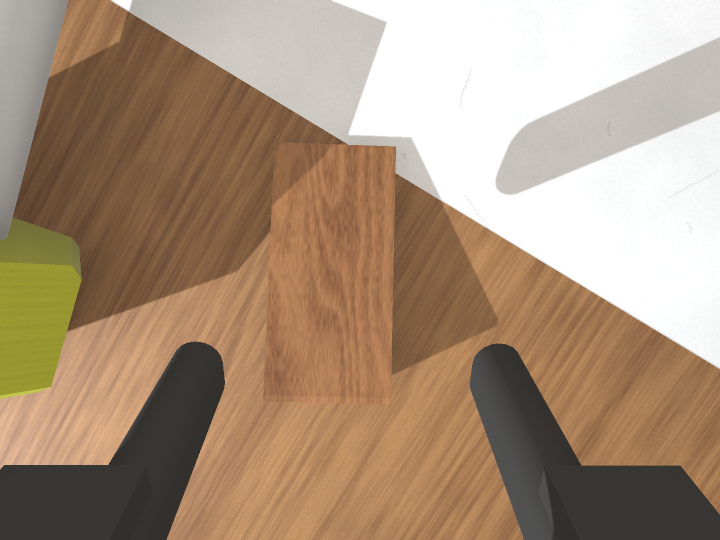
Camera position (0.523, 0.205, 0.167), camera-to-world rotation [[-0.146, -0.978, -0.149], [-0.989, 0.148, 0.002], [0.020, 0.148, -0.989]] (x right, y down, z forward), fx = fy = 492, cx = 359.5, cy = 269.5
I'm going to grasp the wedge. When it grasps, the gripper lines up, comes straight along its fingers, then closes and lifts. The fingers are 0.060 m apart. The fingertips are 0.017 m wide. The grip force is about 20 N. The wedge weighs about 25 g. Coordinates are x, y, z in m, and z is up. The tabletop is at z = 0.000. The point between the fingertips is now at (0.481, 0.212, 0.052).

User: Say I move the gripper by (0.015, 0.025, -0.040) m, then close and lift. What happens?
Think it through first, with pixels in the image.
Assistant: Open fingertips: (168, 292) and (356, 293)
Their height above the table: 0.012 m
Way in: a finger hits the wedge at (374, 323).
Answer: A finger hits the wedge on the way in.
